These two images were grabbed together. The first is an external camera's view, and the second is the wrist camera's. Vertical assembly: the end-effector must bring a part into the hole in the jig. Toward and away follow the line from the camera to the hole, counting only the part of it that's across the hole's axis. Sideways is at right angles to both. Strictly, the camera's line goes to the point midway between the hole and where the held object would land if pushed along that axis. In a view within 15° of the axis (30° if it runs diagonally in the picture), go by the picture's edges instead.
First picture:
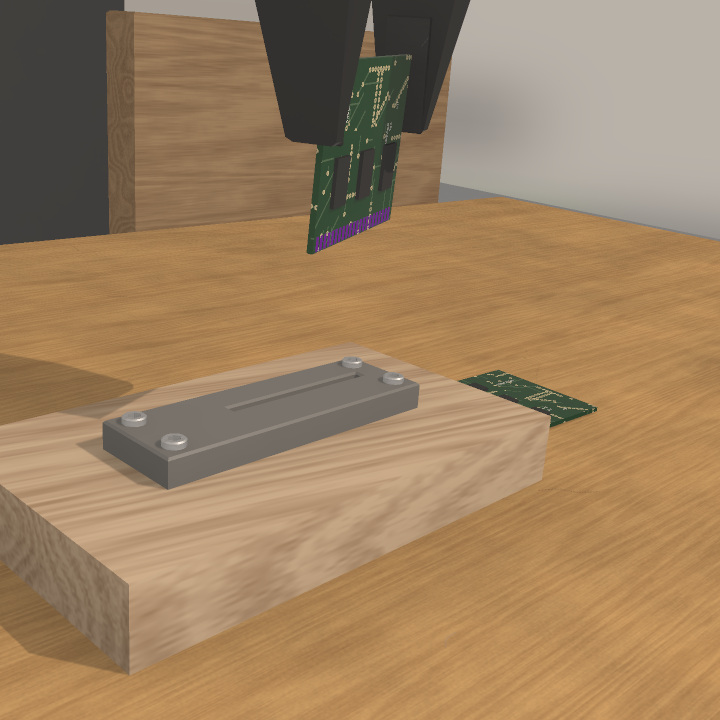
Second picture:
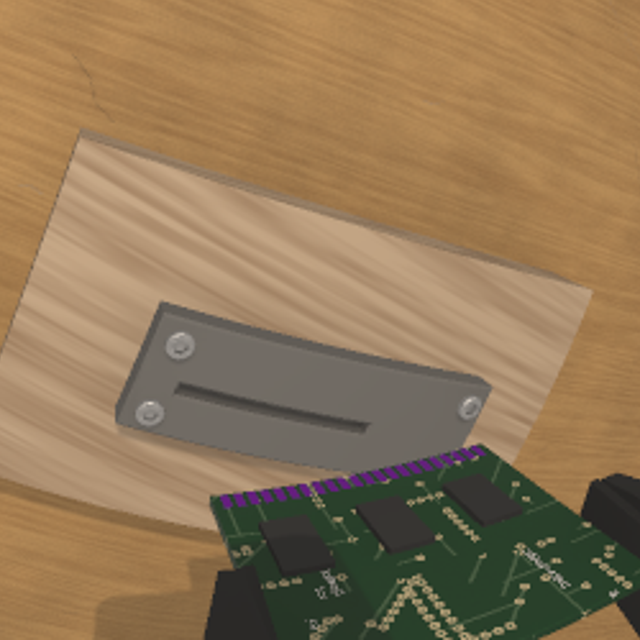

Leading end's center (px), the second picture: (355, 477)

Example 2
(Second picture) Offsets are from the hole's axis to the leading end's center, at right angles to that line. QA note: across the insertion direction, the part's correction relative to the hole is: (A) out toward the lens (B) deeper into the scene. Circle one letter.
B

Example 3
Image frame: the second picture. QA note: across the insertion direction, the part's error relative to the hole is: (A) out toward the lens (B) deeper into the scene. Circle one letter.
A
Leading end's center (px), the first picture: (351, 235)
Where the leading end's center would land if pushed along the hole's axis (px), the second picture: (282, 362)

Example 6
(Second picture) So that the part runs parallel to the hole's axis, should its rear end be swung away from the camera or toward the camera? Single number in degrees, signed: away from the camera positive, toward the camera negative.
+2.4
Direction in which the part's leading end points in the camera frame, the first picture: [-0.12, 0.92, 0.39]

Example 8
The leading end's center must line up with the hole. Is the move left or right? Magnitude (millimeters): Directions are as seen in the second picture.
6.3 mm left

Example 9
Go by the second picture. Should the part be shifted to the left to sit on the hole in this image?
Yes
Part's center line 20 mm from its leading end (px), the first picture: (360, 157)
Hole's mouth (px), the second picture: (277, 413)
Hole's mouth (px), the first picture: (298, 390)
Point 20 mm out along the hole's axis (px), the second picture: (303, 461)

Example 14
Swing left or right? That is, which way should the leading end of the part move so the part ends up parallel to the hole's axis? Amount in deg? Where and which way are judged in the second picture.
4.2° right
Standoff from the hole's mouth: 45.0 mm

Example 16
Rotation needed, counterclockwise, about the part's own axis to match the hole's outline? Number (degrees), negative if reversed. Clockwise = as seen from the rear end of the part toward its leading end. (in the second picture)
-19.9

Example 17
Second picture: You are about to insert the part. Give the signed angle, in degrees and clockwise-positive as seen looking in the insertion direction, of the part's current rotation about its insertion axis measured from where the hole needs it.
-19.9°
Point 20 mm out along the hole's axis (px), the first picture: (302, 320)
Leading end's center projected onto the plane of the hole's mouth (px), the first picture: (340, 399)
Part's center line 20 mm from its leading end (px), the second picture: (411, 544)

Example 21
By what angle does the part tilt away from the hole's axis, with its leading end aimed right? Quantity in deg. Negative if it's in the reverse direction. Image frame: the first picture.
-2.6
